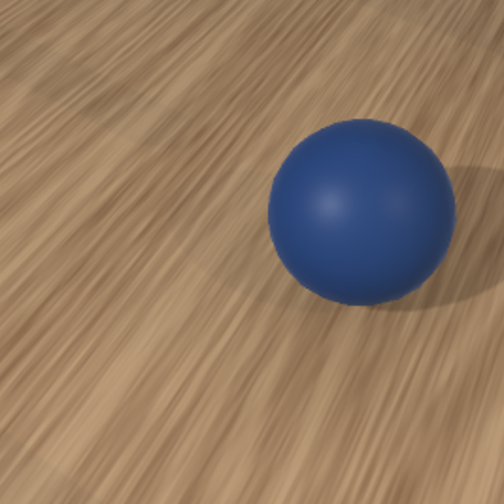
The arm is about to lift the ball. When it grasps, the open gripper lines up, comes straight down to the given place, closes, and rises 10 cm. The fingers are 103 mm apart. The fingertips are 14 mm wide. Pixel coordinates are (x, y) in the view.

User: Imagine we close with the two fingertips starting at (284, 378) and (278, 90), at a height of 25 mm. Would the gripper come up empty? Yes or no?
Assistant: Yes
